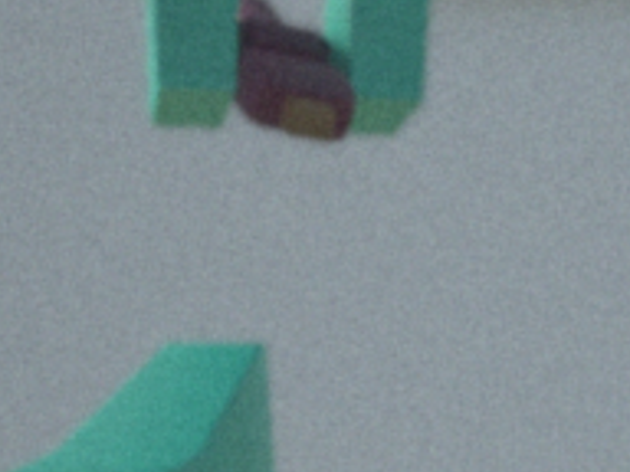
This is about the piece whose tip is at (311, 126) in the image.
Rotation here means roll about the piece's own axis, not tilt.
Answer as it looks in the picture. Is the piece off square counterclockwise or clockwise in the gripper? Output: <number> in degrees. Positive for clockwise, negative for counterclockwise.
8
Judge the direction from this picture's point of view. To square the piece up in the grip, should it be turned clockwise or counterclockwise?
counterclockwise
